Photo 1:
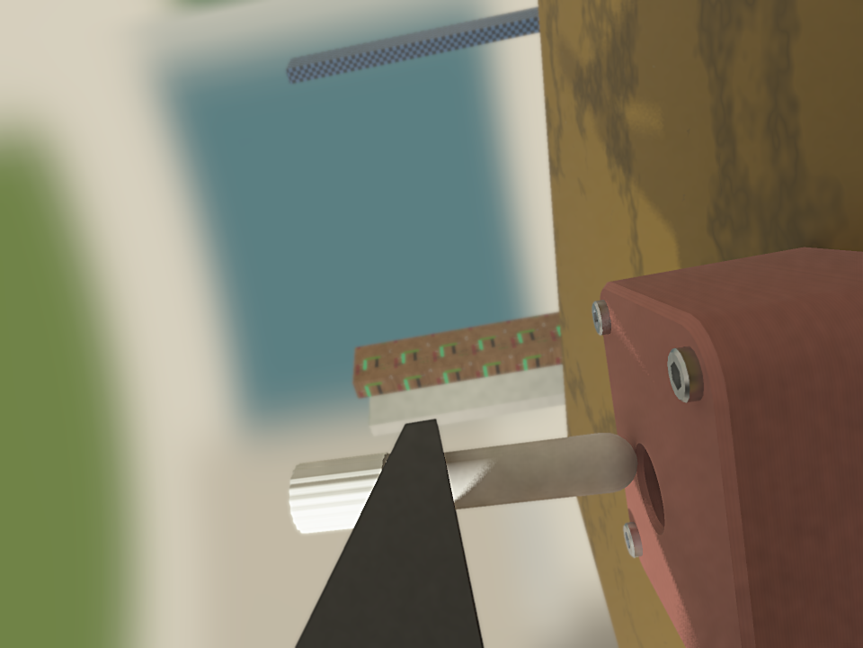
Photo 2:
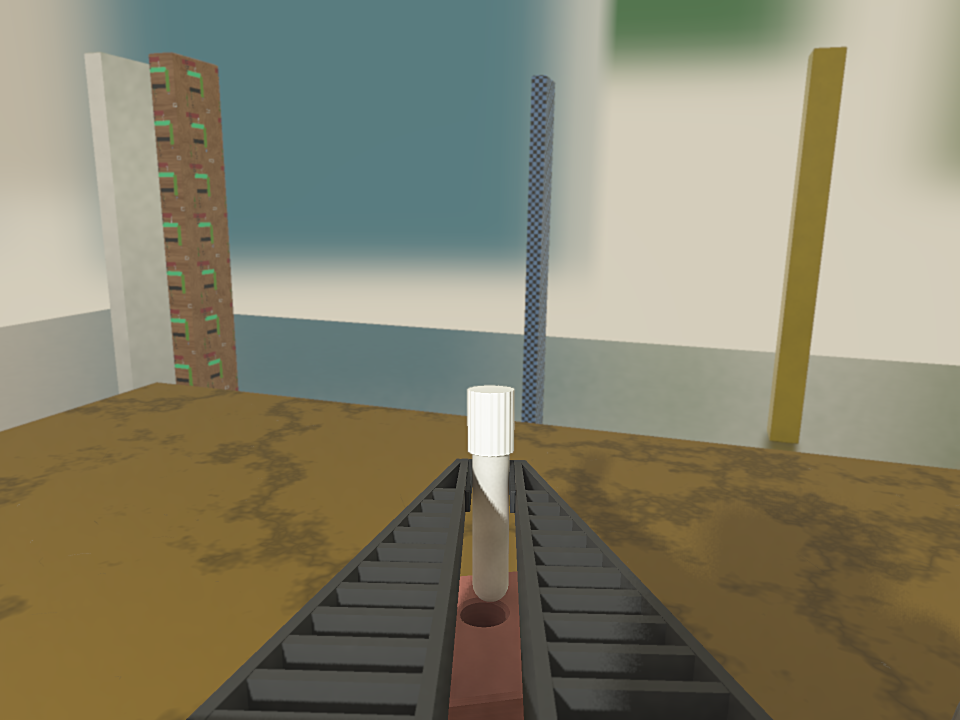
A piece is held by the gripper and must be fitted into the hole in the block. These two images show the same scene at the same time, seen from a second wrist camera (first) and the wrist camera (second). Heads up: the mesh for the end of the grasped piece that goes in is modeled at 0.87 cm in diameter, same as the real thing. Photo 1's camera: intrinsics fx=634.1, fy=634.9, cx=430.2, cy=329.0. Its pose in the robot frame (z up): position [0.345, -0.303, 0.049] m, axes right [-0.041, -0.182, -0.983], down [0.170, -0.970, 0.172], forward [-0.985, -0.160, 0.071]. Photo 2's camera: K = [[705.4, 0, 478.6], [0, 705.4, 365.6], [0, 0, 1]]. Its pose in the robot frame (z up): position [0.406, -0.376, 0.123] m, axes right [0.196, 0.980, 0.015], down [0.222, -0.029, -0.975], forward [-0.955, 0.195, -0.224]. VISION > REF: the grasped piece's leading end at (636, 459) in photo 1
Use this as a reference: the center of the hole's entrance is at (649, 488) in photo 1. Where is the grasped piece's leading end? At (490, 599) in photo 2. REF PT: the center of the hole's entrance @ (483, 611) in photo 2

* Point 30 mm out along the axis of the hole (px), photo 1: (438, 520)
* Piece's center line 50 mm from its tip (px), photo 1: (313, 496)
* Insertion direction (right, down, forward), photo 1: [0.98, -0.17, -0.07]
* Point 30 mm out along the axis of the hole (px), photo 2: (485, 492)
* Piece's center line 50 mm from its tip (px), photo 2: (491, 396)
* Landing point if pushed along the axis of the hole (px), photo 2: (490, 600)
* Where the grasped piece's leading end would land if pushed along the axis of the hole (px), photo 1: (637, 458)
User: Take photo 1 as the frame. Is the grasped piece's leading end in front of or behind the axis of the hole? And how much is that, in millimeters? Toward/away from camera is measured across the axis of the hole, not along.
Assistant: Behind, 2.8 mm
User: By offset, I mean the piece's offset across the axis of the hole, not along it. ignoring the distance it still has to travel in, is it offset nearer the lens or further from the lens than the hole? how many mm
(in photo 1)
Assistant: further from the lens, 2.8 mm
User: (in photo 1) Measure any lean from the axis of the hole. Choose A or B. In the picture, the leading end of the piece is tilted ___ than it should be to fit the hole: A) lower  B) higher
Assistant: A
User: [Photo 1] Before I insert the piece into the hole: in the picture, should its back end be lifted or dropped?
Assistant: Dropped
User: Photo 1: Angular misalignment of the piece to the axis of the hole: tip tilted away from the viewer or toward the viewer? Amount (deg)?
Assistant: Toward, 5°
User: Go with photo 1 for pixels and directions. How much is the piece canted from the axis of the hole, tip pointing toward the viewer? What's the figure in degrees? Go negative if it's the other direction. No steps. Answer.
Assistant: 5
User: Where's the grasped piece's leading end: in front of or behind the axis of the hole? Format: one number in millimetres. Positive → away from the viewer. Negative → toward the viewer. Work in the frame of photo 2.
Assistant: 4.8
